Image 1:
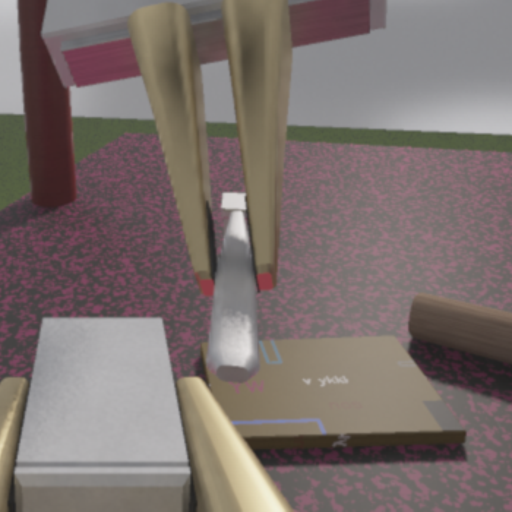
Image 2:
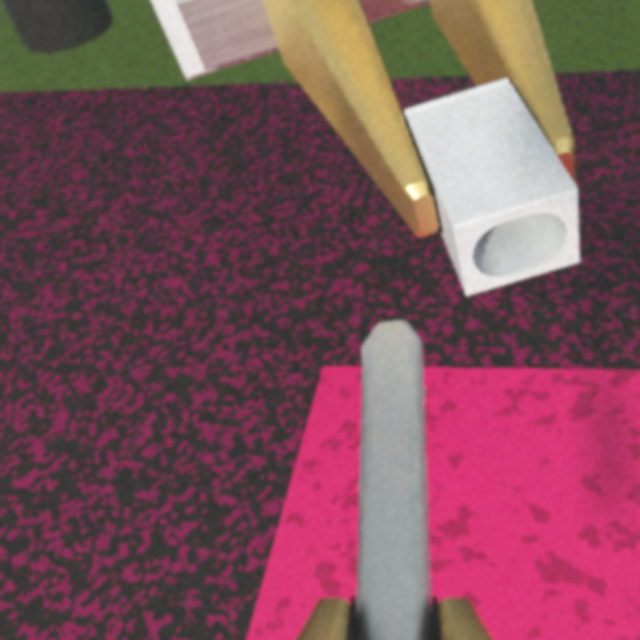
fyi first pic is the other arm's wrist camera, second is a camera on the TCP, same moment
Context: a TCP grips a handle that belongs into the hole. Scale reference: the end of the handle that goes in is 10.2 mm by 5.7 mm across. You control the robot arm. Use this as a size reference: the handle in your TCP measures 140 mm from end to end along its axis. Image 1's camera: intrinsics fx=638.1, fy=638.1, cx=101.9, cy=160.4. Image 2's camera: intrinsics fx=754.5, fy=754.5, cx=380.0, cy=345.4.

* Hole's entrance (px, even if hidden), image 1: (102, 358)
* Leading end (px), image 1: (232, 373)
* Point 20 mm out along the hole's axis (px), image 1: (102, 305)
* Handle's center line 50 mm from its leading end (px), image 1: (235, 278)
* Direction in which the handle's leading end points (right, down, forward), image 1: [-0.21, 0.18, -0.96]
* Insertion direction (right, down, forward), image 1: [0.00, 0.25, -0.97]
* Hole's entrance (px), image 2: (519, 245)
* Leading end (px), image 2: (392, 327)
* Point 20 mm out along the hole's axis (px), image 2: (561, 328)
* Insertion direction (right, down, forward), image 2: [-0.19, -0.71, 0.68]
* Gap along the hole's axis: 0.004 m
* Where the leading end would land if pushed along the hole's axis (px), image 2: (387, 311)
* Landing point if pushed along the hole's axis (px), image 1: (237, 386)

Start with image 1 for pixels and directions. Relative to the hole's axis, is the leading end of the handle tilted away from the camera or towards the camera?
Towards

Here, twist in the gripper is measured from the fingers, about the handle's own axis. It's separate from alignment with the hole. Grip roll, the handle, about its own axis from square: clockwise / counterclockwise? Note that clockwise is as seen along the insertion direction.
Counterclockwise

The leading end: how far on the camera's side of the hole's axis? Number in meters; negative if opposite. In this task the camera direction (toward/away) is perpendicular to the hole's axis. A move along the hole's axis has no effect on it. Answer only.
-0.010

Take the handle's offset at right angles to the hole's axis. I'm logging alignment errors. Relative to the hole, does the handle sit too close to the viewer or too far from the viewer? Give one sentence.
It sits too far from the viewer.

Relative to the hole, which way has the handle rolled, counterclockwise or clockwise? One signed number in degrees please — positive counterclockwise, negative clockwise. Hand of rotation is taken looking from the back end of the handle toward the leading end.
-0.5

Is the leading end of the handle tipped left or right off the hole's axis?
Left

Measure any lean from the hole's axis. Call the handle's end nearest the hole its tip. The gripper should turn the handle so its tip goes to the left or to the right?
So the tip goes to the right.
